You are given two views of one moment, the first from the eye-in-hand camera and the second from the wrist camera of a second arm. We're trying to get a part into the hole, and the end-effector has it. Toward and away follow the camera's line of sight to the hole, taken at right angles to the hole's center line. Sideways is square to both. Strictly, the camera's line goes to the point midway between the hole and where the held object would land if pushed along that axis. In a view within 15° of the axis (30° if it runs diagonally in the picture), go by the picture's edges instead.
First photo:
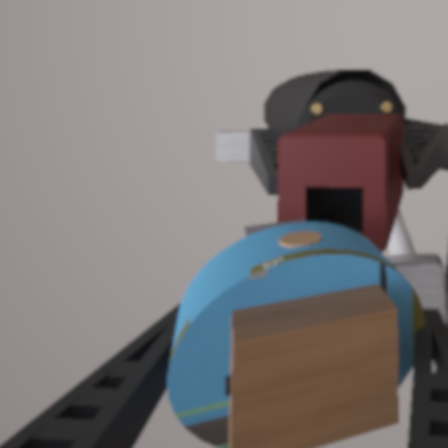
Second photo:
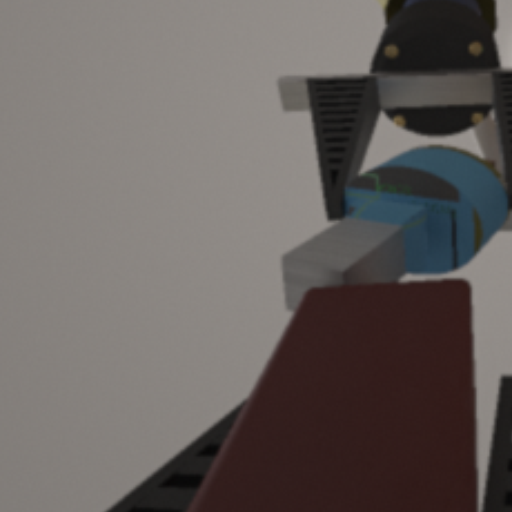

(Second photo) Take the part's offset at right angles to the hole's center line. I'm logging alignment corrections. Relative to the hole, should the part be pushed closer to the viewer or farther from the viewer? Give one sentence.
It should be pushed farther from the viewer.

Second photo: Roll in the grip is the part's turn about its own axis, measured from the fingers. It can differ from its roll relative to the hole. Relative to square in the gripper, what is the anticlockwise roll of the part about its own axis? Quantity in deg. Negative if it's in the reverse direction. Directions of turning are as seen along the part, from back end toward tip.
0

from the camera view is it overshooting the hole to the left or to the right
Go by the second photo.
to the left

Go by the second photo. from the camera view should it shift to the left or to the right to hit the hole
to the right

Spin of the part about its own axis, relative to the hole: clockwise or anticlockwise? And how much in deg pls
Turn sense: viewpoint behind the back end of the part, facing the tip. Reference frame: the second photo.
0 degrees

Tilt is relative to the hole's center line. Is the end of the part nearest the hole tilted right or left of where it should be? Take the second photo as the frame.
left

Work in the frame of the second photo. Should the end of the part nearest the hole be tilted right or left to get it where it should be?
right
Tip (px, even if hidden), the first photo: (274, 244)
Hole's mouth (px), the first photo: (334, 209)
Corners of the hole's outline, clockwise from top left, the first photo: (305, 186), (363, 186), (363, 232), (305, 232)
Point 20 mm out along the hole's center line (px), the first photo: (317, 233)
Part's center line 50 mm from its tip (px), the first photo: (300, 325)
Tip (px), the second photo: (313, 291)
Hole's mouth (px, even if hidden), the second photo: (395, 334)
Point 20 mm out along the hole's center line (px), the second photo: (406, 280)
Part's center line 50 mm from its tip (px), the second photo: (431, 203)
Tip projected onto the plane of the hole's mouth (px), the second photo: (308, 302)
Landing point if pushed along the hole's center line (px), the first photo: (278, 239)
